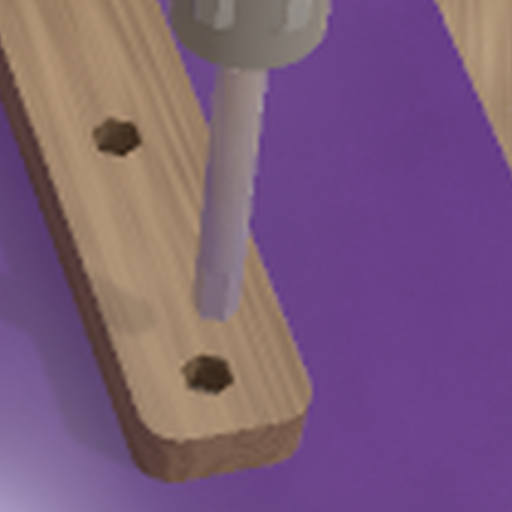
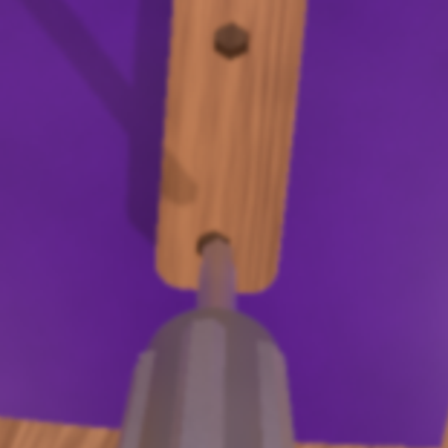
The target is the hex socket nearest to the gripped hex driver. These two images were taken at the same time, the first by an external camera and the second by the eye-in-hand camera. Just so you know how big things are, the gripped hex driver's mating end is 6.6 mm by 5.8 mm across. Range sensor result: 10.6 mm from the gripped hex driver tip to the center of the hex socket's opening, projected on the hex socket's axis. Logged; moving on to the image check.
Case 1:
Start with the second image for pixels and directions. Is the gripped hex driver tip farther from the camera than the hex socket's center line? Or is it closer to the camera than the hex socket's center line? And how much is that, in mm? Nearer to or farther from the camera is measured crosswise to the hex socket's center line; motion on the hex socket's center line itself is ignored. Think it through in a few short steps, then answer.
The second image: leading end at (217, 254), hex socket at (212, 247)
The first image: leading end at (215, 307), hex socket at (207, 374)
Let g be the gap along the axis, d the offset away from the second image's camera, and s the offset to the right in the second image
s ≈ 1.1 mm
In the second image it looks 1.3 mm out along the axis: 0.43 g + 0.9 d - 0.01 s = 1.3
In the first image it looks 9.3 mm out along the axis: 0.6 g - 0.69 d + 0.4 s = 9.3
Solving: g = 10.6 mm, d = -3.6 mm
Answer: Closer, 3.6 mm
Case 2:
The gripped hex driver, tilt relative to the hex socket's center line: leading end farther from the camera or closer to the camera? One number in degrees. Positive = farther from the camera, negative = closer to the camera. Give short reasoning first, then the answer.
If it were straight, the gripped hex driver would be seen about 26° from end-on
It's seen about 19° from end-on
Its rear end leans 26 - 19 = 7° closer to the camera, so its leading end points farther from the camera
Answer: 7
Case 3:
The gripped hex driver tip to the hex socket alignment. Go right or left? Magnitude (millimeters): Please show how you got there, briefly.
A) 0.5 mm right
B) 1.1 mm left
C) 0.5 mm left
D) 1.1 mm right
Leading end at (217, 254), hex socket at (212, 247)
Gap along the axis ≈ 10.6 mm
Pushed straight in, it lands at (218, 231)
Its miss has a component of 5.2 px right
Scale that way ≈ 4.91 px/mm
Offset = 5.2 / 4.91 = 1.1 mm
Answer: B
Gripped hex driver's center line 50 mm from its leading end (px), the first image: (244, 39)
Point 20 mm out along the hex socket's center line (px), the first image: (225, 288)
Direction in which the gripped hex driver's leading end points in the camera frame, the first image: [0.00, 0.65, 0.76]
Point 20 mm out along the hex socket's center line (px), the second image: (210, 292)
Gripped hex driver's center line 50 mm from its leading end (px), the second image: (213, 360)
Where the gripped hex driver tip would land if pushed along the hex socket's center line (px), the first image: (205, 352)
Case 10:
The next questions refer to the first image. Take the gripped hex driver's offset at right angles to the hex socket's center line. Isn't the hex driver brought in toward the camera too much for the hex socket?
No
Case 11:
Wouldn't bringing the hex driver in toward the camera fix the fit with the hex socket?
Yes
